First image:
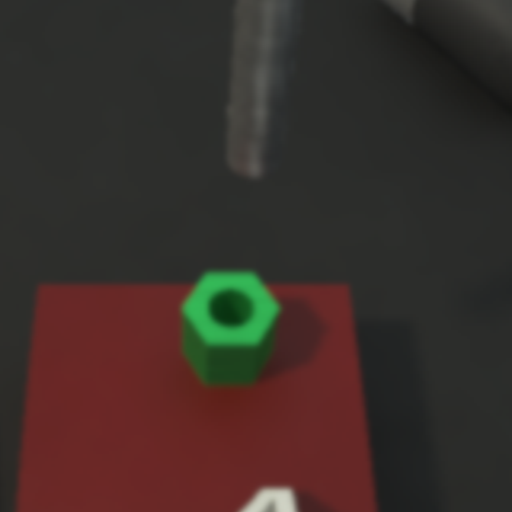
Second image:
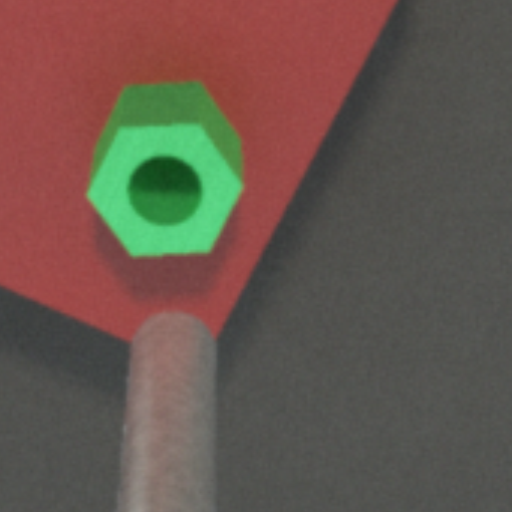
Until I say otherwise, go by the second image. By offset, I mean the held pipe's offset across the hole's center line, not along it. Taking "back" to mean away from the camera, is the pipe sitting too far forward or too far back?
too far back

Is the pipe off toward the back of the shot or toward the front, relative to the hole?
Toward the back

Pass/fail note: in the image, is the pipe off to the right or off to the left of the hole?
Off to the right

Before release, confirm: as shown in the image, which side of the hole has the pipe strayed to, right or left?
Right
